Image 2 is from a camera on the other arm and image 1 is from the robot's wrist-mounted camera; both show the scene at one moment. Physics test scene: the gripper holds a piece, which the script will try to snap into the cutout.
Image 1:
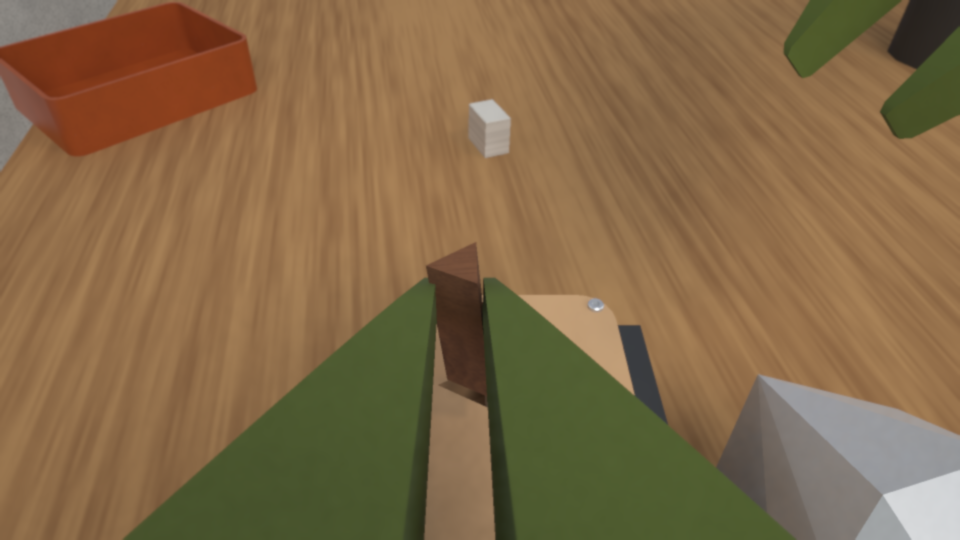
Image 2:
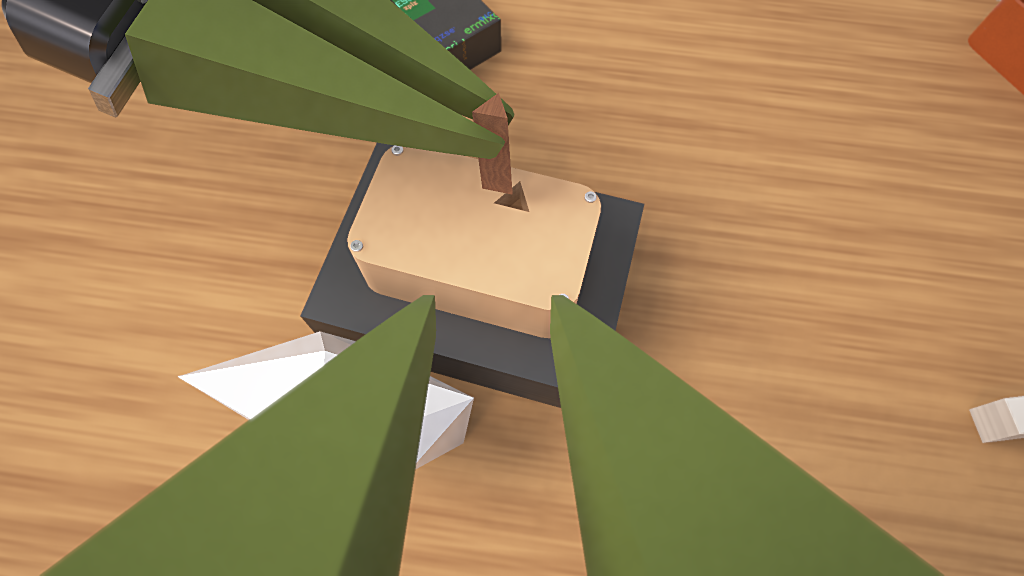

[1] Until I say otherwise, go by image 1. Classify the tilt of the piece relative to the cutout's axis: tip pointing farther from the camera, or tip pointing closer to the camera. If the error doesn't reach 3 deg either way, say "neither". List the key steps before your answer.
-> If it were straight, the piece would be seen about 40° from end-on
It's seen about 36° from end-on
Its back end leans 40 - 36 = 4° closer to the camera, so its tip points farther from the camera
=> Farther

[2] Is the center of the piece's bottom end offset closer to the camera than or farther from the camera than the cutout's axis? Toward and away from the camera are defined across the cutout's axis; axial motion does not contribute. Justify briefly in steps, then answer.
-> Image 1: tip at (475, 377), cutout at (470, 384)
Image 2: tip at (499, 184), cutout at (514, 198)
Let g be the gap along the axis, d the offset away from image 1's camera, and s the offset to the right in image 1
s ≈ 1.3 mm
In image 1 it looks 1.8 mm out along the axis: 0.63 g + 0.77 d = 1.8
In image 2 it looks -5.9 mm across the axis (right is positive): 0.96 d - 0.28 s = -5.9
Solving: g = 9.9 mm, d = -5.8 mm
=> Closer

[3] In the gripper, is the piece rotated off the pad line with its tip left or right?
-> Right

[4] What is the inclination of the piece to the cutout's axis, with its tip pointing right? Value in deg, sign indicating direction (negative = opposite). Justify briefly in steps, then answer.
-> Tip at (475, 377)
30 mm back along its center line: (464, 300)
If it were straight, that would be at (477, 292)
The difference has a component of 12.4 px left
At about 4.4 px/mm, that's 12.4 / 4.4 = 2.8 mm
Its back end leans asin(2.8 / 30) = 5° that way, so its tip points right
=> 5

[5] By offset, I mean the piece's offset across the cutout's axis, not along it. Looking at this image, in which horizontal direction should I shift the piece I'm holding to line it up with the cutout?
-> To the left.

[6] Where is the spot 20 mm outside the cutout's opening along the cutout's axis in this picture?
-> (471, 334)

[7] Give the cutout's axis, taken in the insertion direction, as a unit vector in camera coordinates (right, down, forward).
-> [-0.02, 0.75, 0.66]

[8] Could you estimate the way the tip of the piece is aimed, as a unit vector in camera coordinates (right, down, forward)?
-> [0.08, 0.70, 0.71]

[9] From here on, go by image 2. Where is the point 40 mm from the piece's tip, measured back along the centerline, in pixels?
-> (493, 111)

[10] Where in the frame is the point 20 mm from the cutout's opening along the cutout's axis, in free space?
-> (514, 171)

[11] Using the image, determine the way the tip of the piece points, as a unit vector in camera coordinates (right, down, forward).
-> [0.04, 0.49, 0.87]

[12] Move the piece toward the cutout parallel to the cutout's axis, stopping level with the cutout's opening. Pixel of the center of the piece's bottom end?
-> (500, 197)

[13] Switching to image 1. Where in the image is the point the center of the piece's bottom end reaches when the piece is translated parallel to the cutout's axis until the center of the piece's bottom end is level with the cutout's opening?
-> (474, 401)
